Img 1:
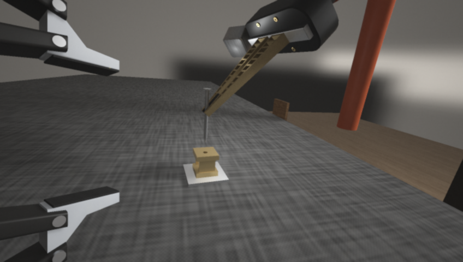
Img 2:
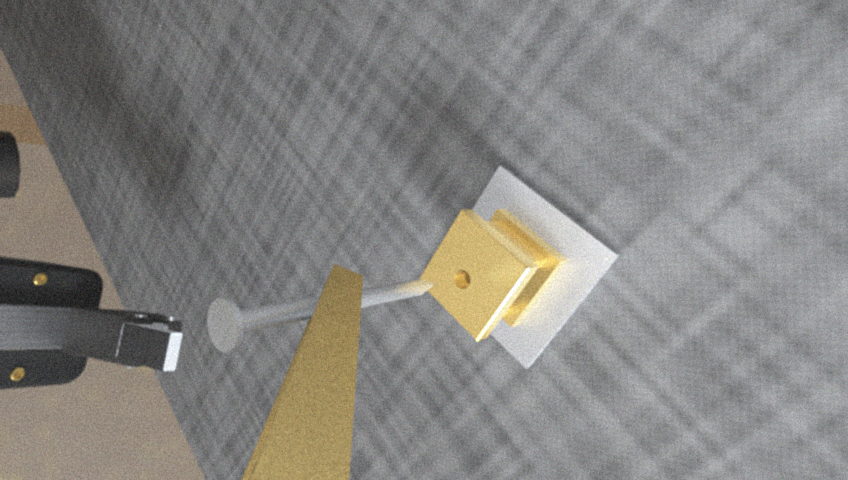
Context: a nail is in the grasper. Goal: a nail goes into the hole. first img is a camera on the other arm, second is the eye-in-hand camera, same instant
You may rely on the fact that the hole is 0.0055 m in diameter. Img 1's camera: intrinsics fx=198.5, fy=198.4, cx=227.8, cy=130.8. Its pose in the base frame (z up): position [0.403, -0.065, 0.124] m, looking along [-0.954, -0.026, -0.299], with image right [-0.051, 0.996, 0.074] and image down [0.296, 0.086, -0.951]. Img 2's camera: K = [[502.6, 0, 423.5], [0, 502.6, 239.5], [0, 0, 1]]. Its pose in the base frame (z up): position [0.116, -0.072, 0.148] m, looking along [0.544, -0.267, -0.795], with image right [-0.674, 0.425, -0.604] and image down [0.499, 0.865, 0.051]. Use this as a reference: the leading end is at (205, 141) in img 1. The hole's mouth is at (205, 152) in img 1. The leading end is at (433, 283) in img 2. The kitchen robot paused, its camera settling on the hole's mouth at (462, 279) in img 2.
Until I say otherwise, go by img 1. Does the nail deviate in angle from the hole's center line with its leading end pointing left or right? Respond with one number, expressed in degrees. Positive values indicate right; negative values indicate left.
0.1
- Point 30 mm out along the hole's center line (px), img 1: (206, 127)
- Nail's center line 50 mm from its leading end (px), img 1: (206, 98)
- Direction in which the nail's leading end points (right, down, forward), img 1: [-0.07, 0.95, 0.29]
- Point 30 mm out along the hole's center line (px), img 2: (392, 293)
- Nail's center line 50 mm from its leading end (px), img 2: (272, 315)
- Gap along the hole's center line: 13 mm
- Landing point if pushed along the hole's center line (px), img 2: (460, 278)
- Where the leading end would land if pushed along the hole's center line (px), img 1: (204, 152)
